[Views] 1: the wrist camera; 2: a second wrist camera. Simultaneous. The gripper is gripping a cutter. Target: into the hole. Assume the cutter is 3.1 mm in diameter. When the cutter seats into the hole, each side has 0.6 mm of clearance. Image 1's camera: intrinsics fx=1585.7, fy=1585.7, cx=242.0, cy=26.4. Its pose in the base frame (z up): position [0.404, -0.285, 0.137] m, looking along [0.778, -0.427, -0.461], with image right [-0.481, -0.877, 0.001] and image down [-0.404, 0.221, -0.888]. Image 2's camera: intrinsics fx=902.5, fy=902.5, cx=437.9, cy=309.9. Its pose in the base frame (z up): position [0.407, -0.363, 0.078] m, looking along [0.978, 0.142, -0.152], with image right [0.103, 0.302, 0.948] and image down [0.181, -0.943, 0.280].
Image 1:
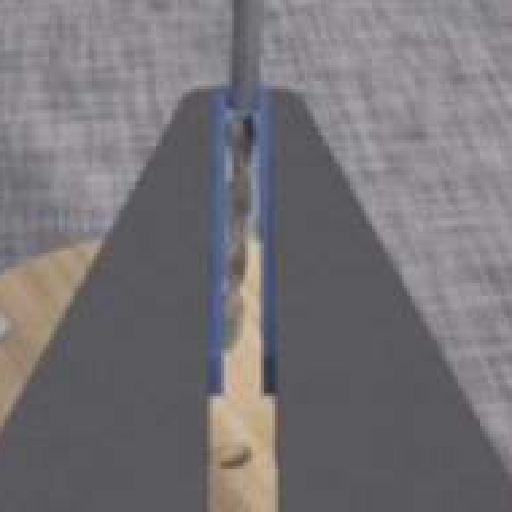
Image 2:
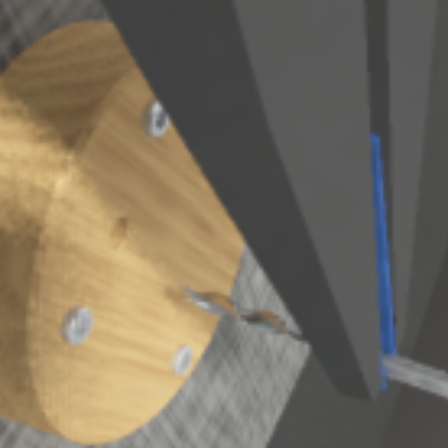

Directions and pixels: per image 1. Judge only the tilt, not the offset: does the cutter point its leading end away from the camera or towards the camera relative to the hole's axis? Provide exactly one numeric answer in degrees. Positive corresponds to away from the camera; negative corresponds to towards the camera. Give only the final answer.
0
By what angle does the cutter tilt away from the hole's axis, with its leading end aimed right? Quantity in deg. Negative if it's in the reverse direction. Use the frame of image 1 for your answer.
-3
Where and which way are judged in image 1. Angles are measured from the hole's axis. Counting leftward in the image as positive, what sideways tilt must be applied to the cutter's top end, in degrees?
3°
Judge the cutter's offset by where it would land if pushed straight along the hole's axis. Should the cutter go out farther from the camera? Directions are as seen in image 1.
No
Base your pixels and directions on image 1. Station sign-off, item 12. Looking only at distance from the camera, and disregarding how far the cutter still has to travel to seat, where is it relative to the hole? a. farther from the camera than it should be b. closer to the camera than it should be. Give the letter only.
a
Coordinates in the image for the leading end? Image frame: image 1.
[229, 343]
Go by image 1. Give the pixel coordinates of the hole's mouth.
[230, 453]
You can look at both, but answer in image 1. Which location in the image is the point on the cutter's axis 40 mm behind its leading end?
[247, 31]
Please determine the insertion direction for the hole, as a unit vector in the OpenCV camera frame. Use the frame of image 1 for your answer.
[0.00, 0.89, 0.46]
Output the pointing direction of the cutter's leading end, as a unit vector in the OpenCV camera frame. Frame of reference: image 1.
[-0.05, 0.89, 0.46]
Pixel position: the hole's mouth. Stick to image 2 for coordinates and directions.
[120, 233]
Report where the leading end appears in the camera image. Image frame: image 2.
[183, 292]
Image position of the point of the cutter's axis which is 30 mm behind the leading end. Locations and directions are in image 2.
[374, 359]
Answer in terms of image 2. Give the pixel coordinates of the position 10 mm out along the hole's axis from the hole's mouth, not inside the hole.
[186, 253]
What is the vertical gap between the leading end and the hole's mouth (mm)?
7.6 mm
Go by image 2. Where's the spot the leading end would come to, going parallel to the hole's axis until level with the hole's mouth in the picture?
[135, 277]
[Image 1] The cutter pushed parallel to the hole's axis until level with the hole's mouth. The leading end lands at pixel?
[229, 395]
